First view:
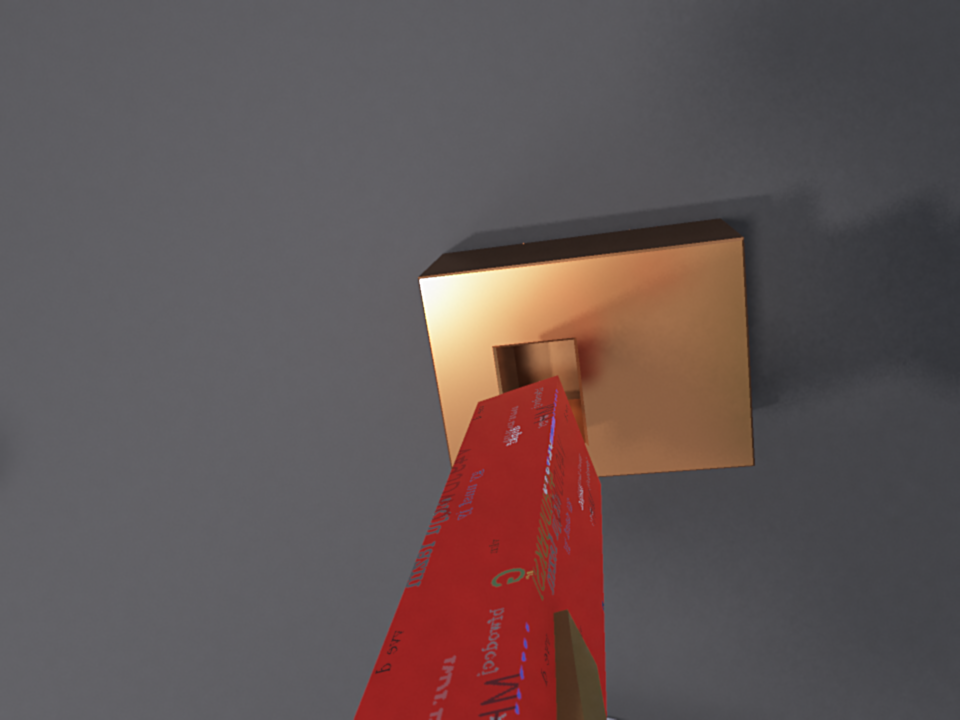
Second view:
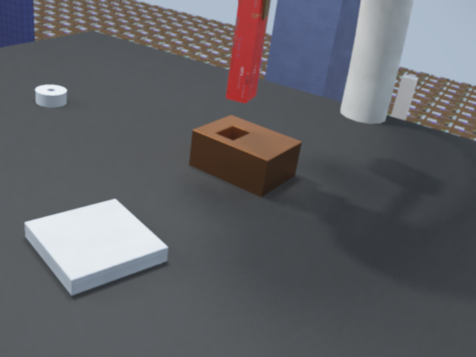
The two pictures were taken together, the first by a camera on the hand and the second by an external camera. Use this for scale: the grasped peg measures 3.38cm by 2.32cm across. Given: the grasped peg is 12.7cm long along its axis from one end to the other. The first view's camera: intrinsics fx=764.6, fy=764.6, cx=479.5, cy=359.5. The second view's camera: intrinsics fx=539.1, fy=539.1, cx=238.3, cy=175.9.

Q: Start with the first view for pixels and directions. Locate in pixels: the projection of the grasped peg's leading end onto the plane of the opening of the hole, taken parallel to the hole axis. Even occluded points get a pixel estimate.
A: [548, 389]
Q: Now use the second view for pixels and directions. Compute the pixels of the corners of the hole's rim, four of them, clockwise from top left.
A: [214, 132], [233, 125], [250, 132], [233, 140]
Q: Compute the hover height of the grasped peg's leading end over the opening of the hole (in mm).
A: 43
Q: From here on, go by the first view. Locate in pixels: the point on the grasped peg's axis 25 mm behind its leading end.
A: [533, 485]
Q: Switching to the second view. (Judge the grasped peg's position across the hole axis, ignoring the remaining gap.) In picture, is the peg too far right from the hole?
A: Yes
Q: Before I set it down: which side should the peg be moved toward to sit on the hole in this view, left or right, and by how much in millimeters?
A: Left, 3 millimeters
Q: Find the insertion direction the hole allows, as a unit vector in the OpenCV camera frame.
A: [-0.13, 0.88, 0.45]
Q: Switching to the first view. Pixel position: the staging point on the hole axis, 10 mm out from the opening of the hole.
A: [539, 407]
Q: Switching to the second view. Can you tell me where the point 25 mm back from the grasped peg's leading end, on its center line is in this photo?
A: [244, 74]
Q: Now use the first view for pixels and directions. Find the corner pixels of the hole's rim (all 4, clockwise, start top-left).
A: [495, 348], [573, 340], [585, 443], [510, 449]
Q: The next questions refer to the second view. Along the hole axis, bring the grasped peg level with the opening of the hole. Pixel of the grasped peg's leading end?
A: [236, 132]
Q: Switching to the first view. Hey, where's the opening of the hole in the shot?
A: [541, 396]
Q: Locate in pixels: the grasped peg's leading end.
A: [539, 443]
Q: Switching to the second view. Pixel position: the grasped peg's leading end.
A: [241, 96]
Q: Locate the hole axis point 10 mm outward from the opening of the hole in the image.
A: [234, 124]
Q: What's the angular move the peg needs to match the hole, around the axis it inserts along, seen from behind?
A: 14 degrees clockwise
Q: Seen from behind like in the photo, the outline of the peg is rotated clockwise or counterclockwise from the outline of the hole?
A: counterclockwise
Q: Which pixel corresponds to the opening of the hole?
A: [233, 132]
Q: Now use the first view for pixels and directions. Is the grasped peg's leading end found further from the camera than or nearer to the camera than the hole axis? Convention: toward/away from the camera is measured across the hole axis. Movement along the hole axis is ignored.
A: Nearer
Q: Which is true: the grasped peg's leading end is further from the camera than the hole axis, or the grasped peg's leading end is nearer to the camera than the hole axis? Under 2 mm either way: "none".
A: Nearer
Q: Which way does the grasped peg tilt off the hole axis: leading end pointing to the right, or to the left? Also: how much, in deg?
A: 0°
